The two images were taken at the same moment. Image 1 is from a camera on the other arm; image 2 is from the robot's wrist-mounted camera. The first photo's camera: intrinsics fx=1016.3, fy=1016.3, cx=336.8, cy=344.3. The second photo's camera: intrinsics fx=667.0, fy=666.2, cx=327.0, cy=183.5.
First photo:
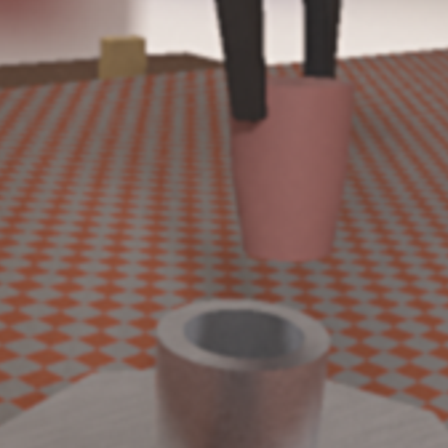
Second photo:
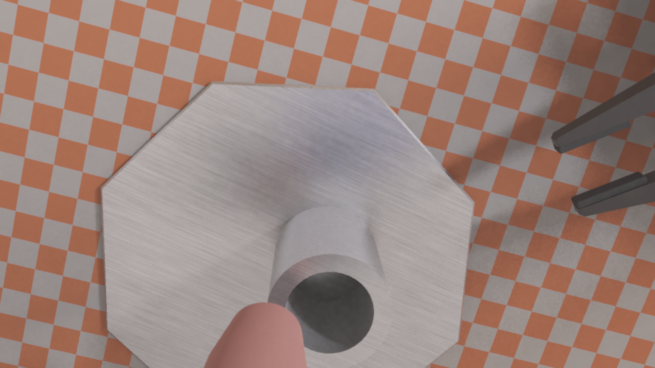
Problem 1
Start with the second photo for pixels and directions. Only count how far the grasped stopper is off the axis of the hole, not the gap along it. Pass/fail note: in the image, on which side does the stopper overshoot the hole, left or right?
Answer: Left
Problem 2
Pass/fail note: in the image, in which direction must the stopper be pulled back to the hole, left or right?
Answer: Right
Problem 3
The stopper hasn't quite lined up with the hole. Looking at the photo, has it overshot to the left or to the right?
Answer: It has overshot to the left.
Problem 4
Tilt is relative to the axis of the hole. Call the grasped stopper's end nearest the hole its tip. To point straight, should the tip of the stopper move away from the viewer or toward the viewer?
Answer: away
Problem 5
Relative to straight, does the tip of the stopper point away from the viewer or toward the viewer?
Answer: toward
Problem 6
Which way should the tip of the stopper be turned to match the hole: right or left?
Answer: Left
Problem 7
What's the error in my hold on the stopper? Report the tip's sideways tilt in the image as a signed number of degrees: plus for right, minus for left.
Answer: 3.4°
